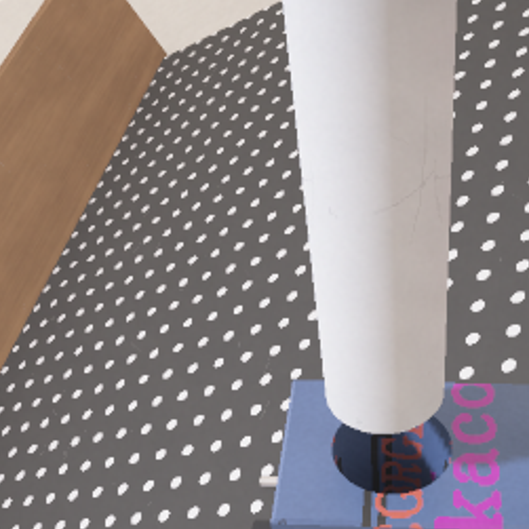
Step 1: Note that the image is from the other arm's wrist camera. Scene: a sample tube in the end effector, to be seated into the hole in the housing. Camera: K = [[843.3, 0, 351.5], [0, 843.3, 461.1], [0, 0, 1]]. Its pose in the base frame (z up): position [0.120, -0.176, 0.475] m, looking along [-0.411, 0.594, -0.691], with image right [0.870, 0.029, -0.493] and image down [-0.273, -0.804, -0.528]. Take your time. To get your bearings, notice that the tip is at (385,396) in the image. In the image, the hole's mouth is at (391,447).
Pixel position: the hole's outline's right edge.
(452,446)
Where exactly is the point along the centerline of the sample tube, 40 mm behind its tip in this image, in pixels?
(373,102)
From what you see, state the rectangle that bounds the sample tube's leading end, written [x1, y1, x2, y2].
[332, 361, 437, 434]
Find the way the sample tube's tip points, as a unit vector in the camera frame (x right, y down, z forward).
[0.06, 0.67, 0.74]
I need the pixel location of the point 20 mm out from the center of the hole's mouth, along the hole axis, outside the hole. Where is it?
(391,339)
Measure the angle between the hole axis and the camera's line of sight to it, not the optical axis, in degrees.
41°
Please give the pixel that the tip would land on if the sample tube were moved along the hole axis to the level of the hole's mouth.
(385,439)
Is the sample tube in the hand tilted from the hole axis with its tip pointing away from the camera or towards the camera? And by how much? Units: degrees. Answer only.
Towards, 2°
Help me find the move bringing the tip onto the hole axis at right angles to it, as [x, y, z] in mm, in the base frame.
[0.9, -1.4, -0.3]
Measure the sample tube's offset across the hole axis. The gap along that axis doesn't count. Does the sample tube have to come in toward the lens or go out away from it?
in
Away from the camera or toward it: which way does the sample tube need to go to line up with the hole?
toward
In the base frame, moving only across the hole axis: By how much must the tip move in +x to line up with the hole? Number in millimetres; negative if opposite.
0.9
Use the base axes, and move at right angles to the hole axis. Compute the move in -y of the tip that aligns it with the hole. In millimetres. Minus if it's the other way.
1.4
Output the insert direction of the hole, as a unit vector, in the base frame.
[-0.46, -0.07, -0.89]
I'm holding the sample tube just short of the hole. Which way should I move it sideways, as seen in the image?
Right.
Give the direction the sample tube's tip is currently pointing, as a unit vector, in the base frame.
[-0.44, -0.09, -0.89]
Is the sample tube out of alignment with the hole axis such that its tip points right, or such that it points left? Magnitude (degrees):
Right, 1°
